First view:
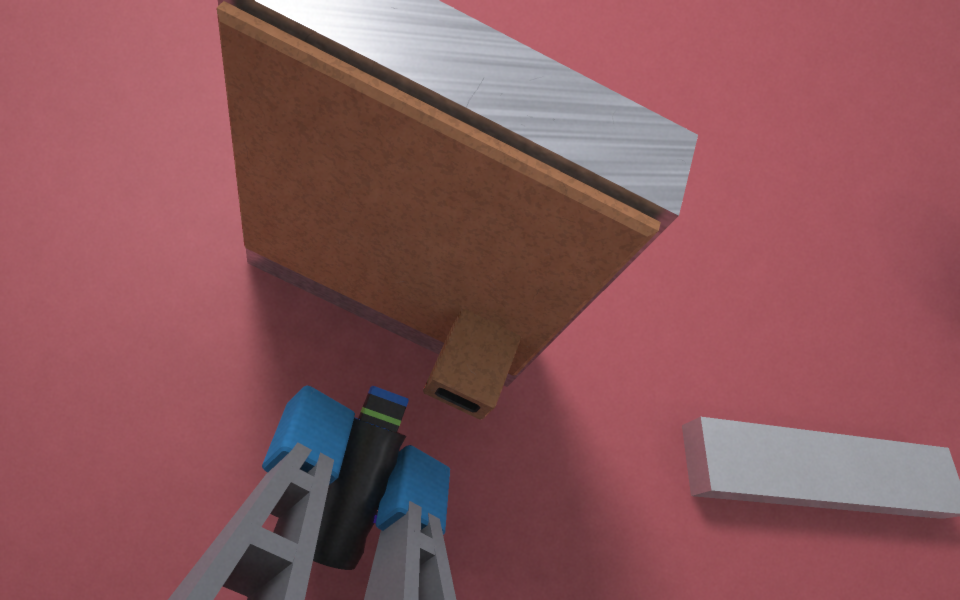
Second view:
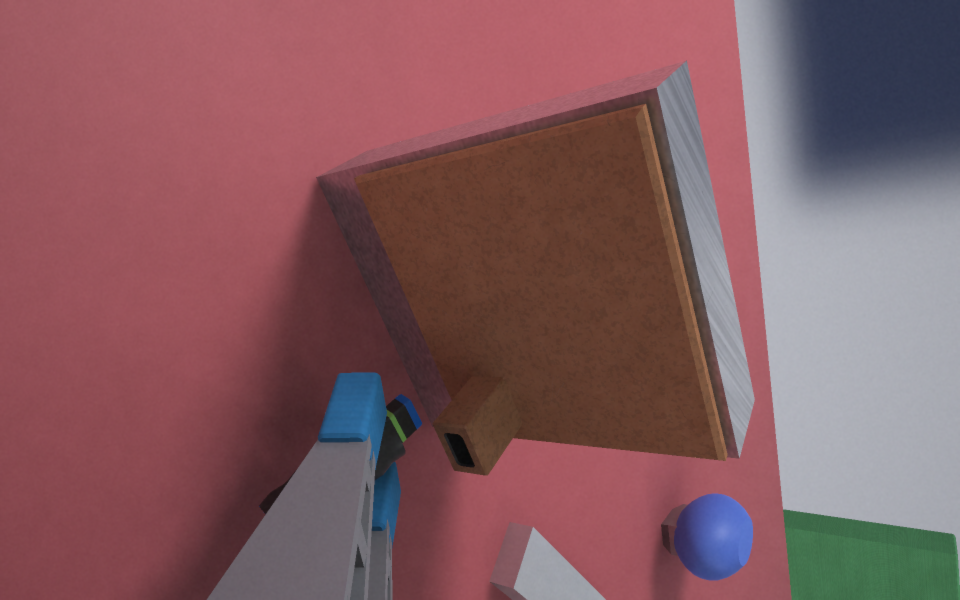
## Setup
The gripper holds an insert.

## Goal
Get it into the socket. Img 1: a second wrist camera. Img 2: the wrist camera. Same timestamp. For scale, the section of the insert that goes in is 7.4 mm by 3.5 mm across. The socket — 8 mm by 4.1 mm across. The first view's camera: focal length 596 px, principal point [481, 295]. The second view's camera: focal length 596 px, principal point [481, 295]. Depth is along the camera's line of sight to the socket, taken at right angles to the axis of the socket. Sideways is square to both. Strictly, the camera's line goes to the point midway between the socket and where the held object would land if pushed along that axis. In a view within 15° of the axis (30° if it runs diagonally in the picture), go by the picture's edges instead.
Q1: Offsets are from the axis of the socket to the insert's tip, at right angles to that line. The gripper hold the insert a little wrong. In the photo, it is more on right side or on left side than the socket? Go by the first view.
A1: Left side
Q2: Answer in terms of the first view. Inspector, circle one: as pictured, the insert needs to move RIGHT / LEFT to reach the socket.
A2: Right
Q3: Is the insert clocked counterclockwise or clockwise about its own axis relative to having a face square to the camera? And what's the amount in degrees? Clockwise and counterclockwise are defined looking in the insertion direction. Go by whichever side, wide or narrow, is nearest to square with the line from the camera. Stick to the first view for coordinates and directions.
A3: Clockwise, 11°
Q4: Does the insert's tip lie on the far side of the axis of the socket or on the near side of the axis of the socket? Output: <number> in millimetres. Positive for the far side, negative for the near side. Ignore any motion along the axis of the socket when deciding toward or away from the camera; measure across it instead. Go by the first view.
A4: +4
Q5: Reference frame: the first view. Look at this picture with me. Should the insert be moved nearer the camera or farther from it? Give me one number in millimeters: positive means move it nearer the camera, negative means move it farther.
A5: +4 mm
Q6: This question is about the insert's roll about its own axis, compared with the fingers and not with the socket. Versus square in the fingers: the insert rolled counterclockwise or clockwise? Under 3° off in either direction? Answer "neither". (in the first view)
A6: Counterclockwise
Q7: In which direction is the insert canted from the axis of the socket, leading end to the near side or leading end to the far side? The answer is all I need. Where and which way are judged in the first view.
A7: Near side
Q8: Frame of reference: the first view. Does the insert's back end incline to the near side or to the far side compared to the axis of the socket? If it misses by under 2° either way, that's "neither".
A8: Far side
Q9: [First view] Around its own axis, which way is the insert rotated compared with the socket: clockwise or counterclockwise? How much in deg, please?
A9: Clockwise, 10°
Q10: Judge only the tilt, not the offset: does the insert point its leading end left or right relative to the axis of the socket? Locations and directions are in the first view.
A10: Left
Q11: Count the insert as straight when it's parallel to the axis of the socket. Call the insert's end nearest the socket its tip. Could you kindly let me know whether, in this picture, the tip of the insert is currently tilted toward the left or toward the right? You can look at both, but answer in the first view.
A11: The tip is tilted toward the left.
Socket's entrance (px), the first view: [457, 400]
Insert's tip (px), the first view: [390, 392]
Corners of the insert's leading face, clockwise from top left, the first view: [370, 385], [373, 385], [409, 399], [405, 398]
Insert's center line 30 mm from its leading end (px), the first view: [329, 551]
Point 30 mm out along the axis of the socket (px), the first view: [389, 563]
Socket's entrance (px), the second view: [459, 450]
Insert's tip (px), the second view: [411, 408]
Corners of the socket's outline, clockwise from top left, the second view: [444, 433], [460, 435], [474, 466], [458, 464]
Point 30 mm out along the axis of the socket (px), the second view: [365, 575]
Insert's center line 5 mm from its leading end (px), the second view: [392, 426]
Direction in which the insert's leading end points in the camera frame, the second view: [0.68, -0.57, 0.46]
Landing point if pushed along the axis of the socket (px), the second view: [418, 401]
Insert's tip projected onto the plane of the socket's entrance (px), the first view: [395, 381]
